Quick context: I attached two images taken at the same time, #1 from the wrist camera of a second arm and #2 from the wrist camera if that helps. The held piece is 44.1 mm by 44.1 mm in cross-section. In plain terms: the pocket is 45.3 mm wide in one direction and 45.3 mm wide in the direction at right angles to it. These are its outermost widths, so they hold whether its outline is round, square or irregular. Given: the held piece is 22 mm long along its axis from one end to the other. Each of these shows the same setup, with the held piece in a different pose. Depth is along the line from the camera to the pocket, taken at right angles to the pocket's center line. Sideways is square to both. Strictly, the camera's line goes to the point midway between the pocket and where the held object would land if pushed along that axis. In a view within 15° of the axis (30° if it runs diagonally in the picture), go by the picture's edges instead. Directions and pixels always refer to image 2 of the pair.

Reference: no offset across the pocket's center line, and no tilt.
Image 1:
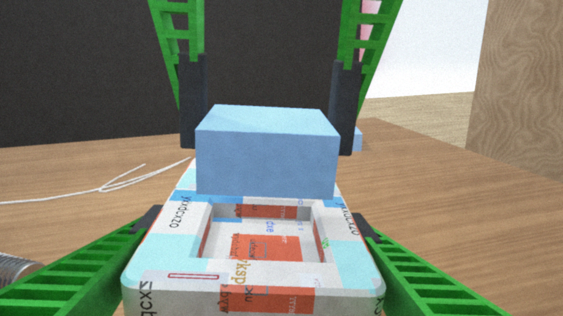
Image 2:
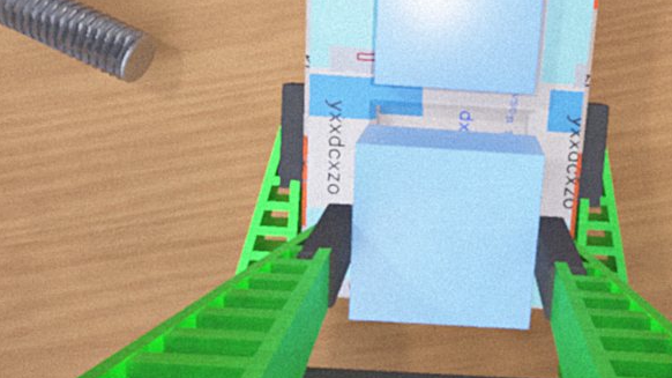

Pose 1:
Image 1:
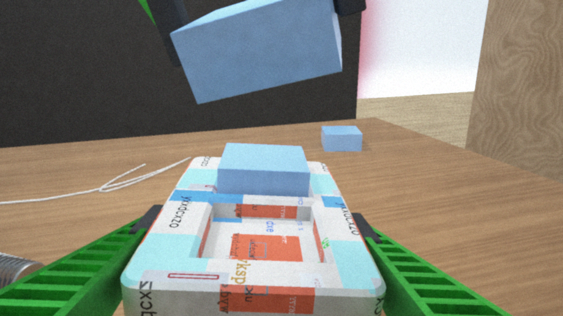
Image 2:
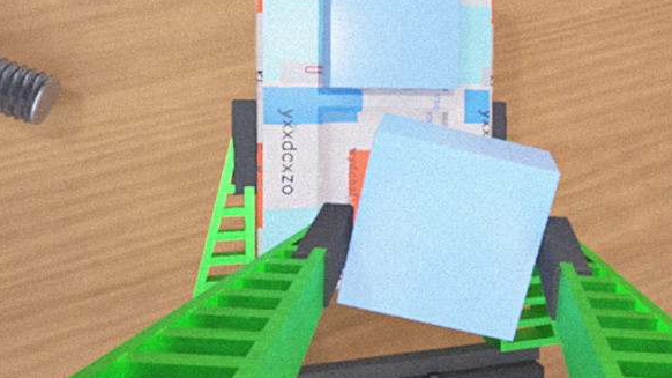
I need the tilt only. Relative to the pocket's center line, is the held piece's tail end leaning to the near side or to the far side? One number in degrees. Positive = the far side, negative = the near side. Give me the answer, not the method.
-12
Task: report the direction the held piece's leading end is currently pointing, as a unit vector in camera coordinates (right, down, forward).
[-0.02, -0.20, 0.98]
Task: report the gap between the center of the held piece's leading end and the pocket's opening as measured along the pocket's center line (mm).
61.2

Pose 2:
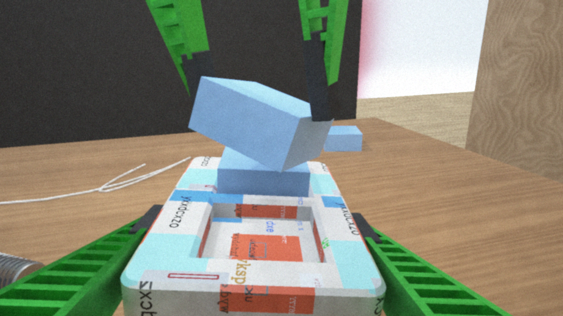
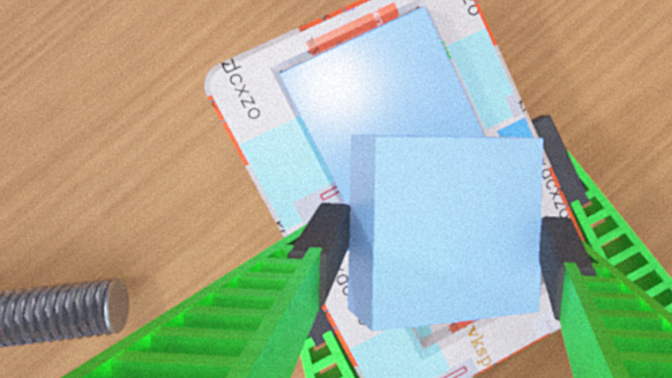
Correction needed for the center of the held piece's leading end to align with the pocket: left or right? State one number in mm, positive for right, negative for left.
+1.2
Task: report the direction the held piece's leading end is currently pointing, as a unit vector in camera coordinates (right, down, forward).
[-0.44, 0.00, 0.90]
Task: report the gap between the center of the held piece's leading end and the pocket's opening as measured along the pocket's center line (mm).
26.9

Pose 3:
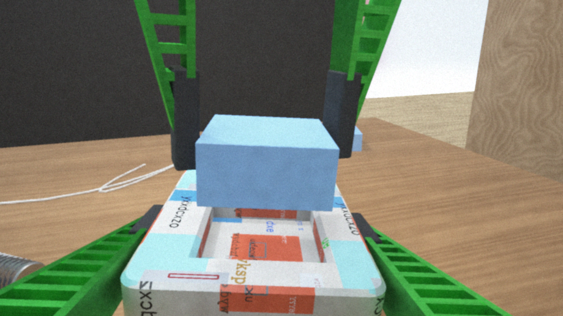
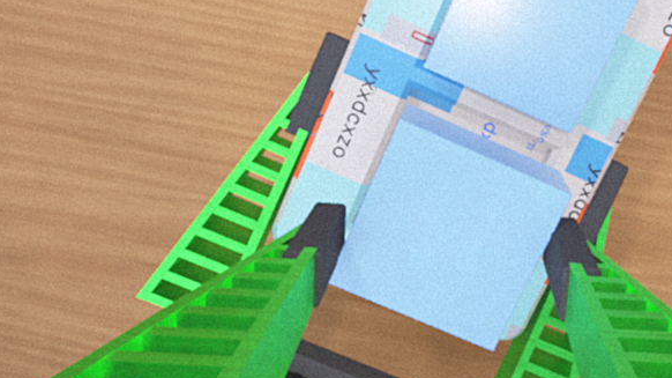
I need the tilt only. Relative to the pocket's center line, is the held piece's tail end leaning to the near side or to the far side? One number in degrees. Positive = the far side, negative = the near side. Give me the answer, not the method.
0
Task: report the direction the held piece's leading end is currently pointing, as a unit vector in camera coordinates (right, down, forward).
[-0.02, -0.20, 0.98]
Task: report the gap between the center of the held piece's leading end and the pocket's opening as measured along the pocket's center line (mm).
17.9

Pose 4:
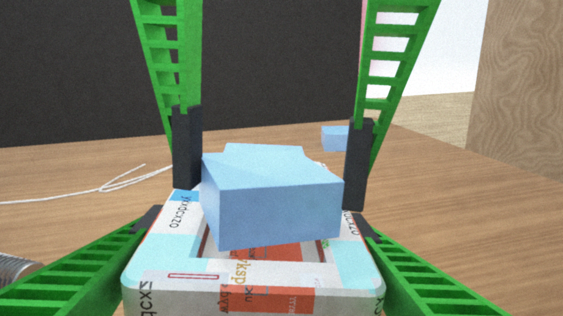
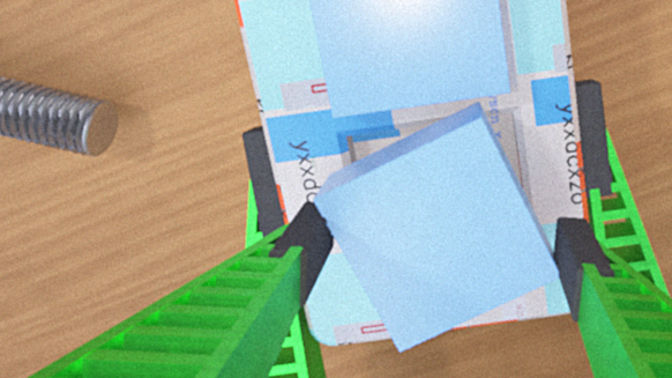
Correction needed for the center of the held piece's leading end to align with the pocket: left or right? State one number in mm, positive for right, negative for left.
0.0
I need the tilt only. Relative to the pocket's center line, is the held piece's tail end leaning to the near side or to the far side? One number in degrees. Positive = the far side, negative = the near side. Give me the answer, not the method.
-3
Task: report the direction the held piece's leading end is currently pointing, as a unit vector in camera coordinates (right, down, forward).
[-0.02, -0.20, 0.98]
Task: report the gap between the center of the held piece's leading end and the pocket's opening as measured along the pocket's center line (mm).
3.0

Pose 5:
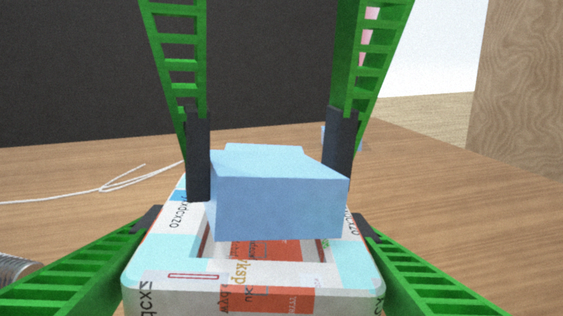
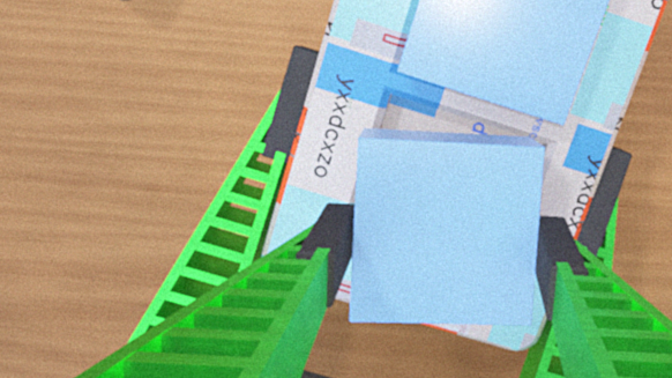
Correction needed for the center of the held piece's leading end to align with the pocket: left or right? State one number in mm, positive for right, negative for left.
+0.2
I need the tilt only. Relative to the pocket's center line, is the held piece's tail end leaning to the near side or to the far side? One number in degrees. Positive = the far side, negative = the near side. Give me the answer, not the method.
-7
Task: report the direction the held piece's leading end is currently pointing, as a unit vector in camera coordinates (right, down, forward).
[-0.10, -0.10, 0.99]
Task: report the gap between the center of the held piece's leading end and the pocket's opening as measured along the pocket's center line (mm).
5.2
